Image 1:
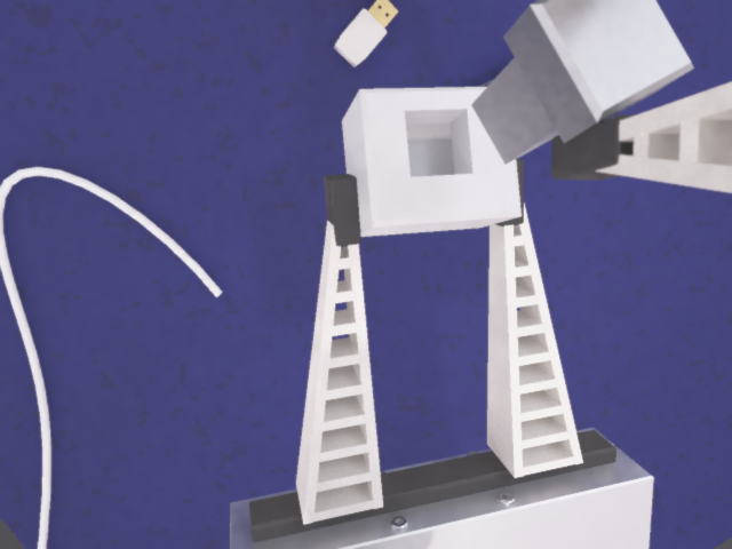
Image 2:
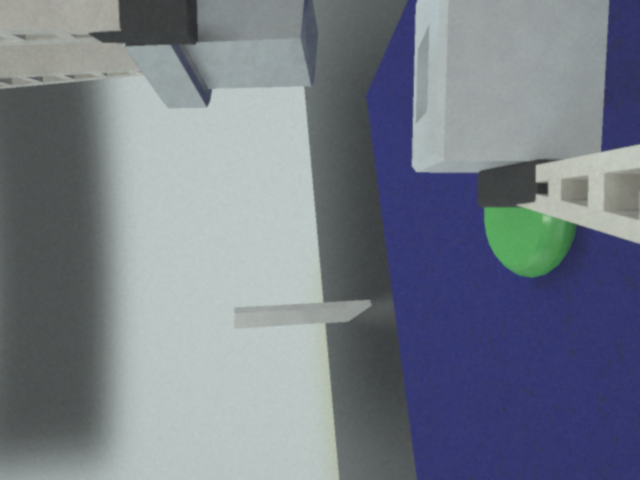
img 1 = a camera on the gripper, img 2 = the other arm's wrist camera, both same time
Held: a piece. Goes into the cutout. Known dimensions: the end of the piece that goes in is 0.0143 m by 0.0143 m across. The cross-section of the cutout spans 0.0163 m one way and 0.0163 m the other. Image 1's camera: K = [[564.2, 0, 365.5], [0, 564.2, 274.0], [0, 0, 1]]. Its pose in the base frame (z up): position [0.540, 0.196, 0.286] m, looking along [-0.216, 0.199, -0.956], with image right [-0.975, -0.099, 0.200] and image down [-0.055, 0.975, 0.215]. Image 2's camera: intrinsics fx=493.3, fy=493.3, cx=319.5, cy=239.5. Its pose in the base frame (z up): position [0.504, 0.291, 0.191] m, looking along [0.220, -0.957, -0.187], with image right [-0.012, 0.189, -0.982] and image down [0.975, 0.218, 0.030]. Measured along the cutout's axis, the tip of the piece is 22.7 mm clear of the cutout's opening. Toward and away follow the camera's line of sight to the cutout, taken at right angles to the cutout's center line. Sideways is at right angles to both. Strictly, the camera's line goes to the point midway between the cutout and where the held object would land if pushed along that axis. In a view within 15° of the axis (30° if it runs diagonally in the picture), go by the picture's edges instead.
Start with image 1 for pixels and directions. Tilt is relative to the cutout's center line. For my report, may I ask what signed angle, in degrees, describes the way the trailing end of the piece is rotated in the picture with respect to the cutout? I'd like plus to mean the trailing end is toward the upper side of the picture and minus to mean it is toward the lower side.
+5°

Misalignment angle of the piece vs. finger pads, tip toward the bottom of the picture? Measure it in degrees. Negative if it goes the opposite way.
+10

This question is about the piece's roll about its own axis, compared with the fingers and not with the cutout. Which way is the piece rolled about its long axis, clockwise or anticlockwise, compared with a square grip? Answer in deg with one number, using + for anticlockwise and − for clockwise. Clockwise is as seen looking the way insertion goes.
+28

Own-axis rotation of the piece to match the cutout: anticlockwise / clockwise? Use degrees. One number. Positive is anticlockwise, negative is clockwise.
-24

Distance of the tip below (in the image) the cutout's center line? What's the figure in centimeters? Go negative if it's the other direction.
+0.1

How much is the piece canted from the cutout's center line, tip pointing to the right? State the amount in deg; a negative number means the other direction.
+1
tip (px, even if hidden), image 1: [513, 121]
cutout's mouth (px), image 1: [439, 142]
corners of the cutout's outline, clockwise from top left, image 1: [404, 110], [467, 108], [473, 173], [410, 177]
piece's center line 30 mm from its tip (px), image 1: [599, 49]
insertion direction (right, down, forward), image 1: [-0.21, 0.03, 0.98]
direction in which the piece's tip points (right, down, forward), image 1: [-0.20, 0.12, 0.97]
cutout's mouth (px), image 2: [421, 78]
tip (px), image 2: [312, 34]
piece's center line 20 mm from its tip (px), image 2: [218, 38]
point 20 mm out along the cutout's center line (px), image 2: [325, 78]
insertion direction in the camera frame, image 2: [1.00, 0.01, -0.06]
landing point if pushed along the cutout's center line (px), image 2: [424, 33]
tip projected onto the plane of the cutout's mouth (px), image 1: [471, 148]

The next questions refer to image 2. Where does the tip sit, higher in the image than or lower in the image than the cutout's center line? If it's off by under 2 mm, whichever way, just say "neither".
higher

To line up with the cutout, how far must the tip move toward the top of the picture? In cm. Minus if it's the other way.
-0.8
